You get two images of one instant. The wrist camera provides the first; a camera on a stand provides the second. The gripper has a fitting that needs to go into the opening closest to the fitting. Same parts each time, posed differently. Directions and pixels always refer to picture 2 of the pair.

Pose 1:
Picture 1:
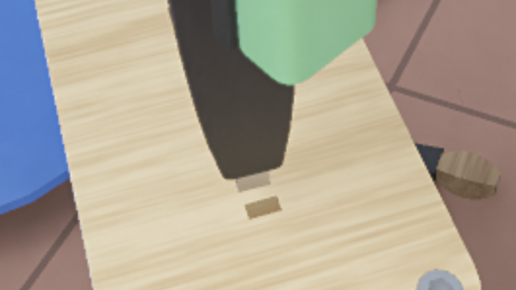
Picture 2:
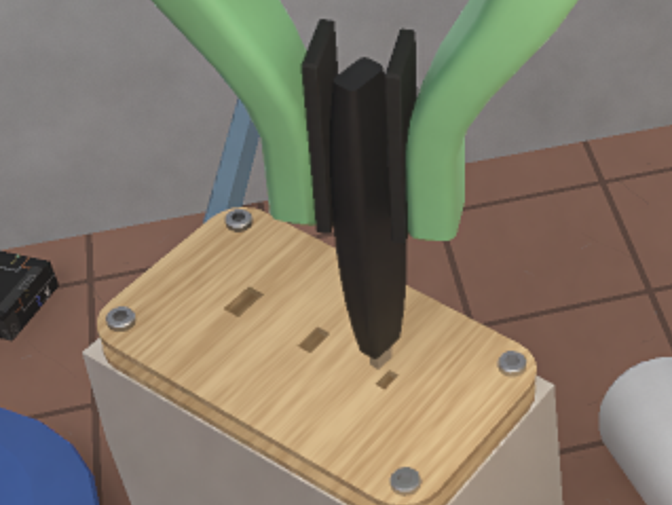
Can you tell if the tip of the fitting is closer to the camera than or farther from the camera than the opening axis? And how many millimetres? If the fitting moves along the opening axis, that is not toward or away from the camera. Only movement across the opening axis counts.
closer, 0.6 mm

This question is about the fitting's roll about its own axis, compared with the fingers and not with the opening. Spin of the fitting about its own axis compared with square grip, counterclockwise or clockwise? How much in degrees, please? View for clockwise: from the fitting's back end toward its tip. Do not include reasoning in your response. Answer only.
clockwise, 27.7°

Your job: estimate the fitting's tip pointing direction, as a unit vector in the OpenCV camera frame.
[-0.05, 0.66, 0.75]

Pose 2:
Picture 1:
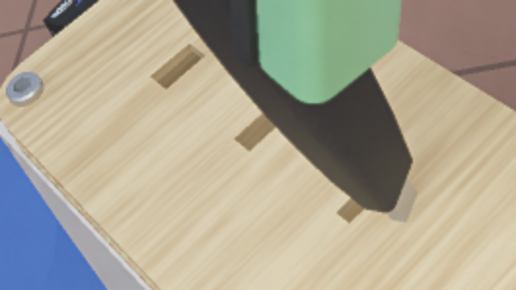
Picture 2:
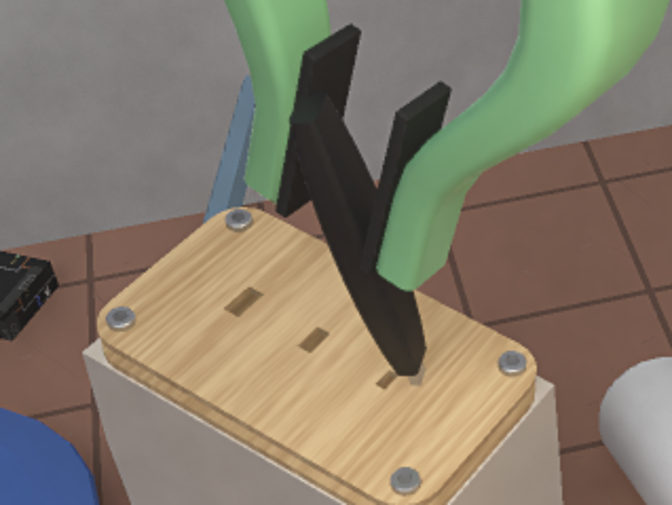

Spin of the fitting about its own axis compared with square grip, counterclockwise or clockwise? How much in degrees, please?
counterclockwise, 24.4°

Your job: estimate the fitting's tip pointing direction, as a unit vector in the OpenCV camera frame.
[0.17, 0.65, 0.74]

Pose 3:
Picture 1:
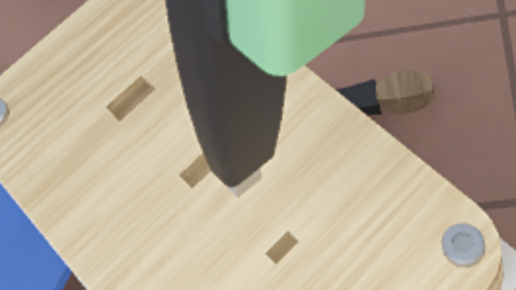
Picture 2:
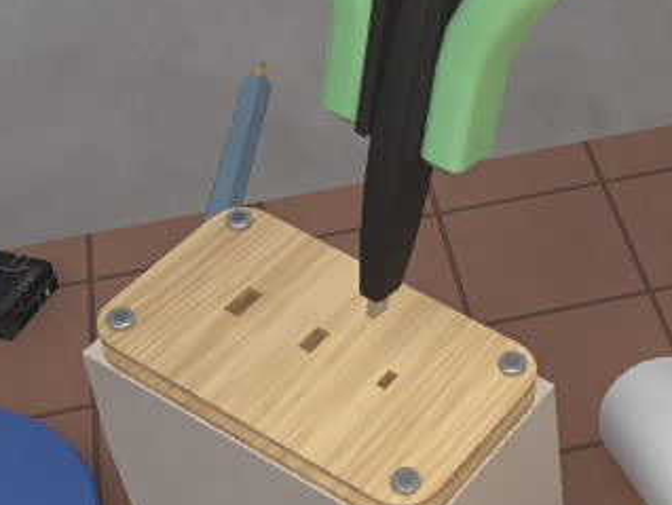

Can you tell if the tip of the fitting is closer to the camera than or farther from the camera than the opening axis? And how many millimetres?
farther, 1.0 mm

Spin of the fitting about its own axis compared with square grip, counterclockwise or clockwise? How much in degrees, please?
0.0°

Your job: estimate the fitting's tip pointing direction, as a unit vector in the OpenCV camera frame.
[-0.21, 0.77, 0.61]

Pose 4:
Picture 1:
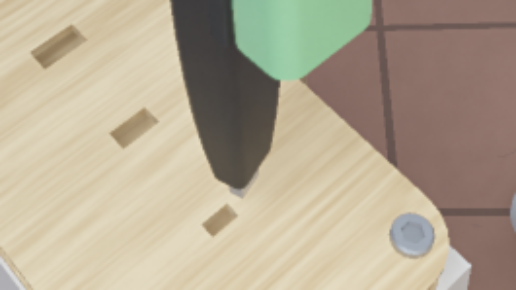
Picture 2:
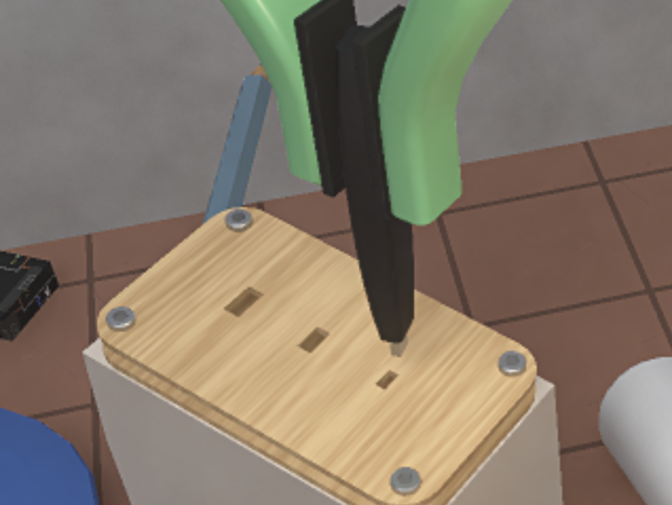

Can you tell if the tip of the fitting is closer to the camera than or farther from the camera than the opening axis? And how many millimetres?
farther, 2.8 mm

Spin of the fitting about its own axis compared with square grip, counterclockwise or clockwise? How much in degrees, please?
counterclockwise, 17.6°

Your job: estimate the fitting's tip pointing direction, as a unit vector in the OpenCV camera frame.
[0.02, 0.73, 0.69]

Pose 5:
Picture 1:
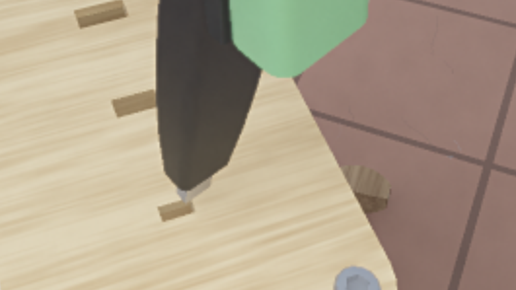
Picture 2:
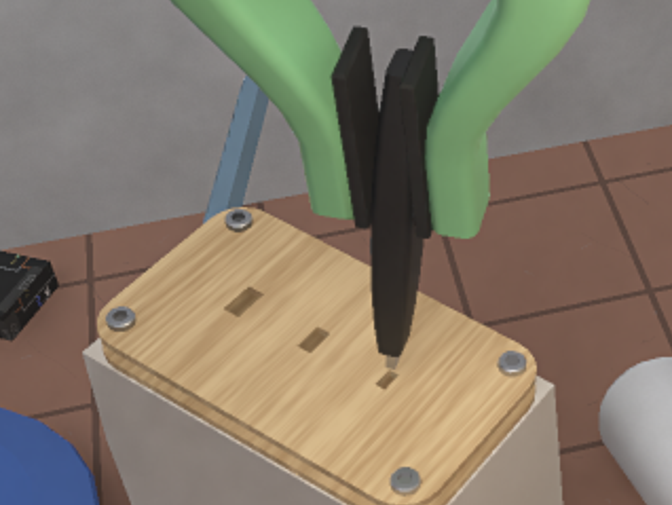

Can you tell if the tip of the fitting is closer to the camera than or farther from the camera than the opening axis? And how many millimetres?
farther, 1.7 mm

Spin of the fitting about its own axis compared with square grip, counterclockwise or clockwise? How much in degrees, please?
counterclockwise, 0.3°

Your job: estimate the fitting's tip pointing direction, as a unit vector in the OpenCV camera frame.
[-0.12, 0.70, 0.70]

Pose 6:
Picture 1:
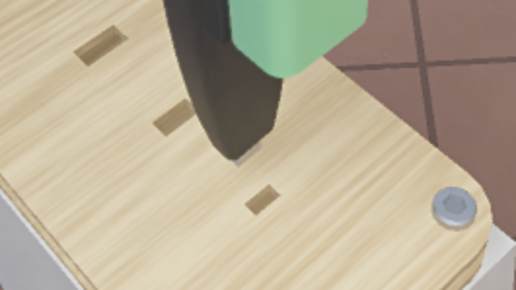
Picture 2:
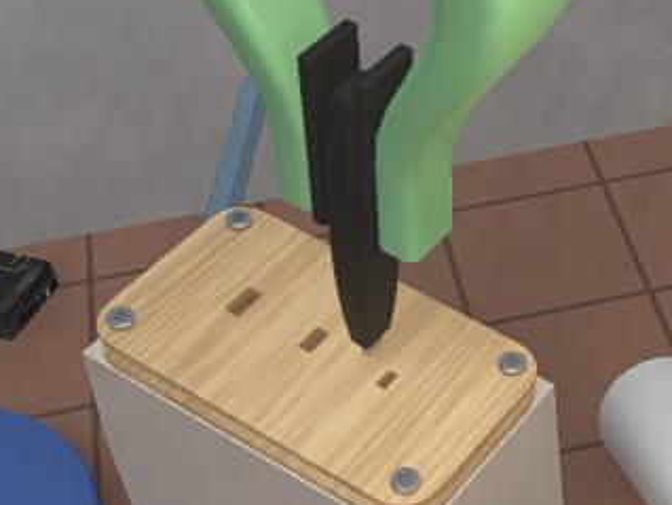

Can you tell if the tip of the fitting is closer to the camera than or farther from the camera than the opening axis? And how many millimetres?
farther, 3.1 mm

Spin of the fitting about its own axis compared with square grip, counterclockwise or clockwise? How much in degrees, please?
clockwise, 0.2°

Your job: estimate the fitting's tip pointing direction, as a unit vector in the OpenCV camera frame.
[-0.08, 0.59, 0.80]
